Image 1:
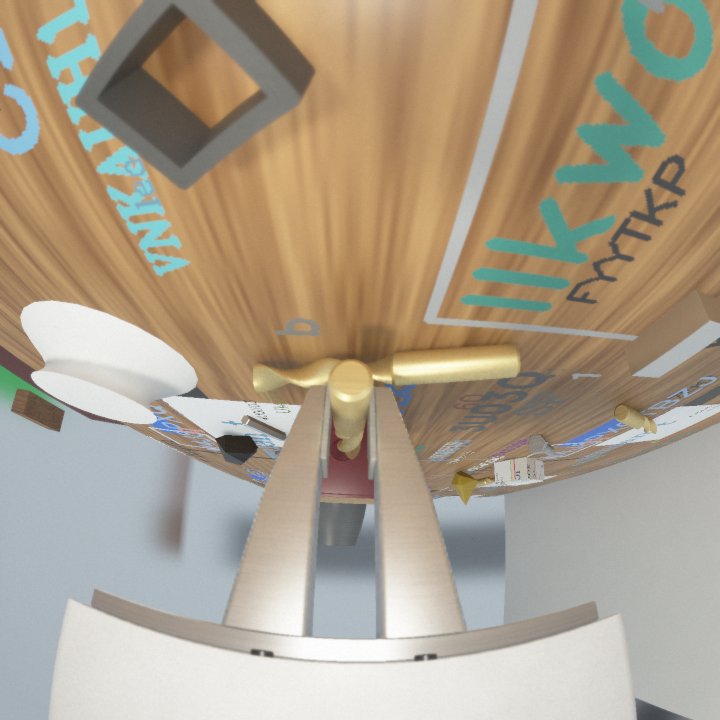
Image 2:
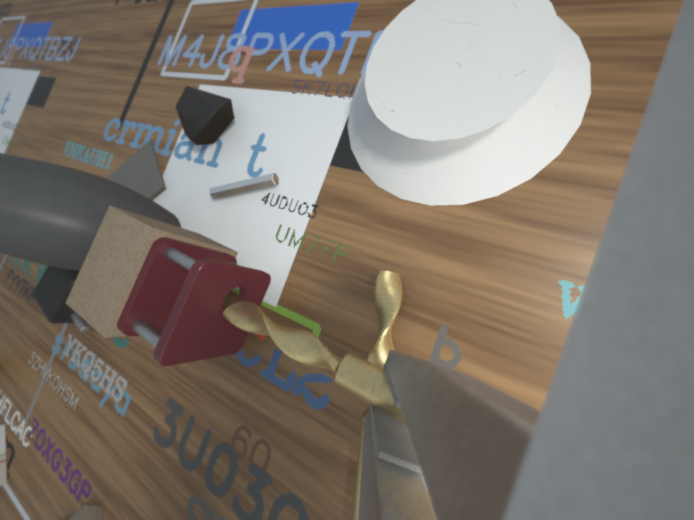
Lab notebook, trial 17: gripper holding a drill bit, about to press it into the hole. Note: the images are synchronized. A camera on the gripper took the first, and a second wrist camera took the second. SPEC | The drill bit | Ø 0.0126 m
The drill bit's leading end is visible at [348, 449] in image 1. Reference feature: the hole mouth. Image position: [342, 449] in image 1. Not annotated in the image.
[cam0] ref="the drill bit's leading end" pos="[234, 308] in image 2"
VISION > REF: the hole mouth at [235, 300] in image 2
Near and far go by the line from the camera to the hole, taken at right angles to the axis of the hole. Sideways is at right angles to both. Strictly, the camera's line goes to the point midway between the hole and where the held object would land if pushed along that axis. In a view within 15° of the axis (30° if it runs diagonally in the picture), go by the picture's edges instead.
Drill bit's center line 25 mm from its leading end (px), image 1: [348, 440]
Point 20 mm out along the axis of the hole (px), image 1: [343, 441]
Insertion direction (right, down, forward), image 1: [-0.08, 0.44, 0.90]
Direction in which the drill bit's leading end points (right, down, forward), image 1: [-0.04, 0.43, 0.90]
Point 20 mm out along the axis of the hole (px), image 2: [267, 318]
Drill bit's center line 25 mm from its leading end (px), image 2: [275, 330]
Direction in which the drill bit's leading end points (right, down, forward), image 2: [-0.86, -0.31, 0.41]
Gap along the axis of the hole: 1.4 mm
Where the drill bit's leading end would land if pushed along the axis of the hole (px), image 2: [232, 307]
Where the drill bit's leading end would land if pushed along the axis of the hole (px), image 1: [348, 449]
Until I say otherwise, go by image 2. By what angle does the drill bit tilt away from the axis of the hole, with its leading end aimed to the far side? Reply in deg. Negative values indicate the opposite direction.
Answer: 1.5
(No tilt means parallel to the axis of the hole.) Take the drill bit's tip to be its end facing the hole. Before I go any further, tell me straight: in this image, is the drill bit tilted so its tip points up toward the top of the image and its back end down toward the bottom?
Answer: No
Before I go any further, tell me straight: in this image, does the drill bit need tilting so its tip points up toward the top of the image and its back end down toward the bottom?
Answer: Yes
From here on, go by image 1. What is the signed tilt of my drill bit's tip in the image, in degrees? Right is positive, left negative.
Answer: 2.3°
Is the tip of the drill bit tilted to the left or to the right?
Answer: The tip is tilted to the right.
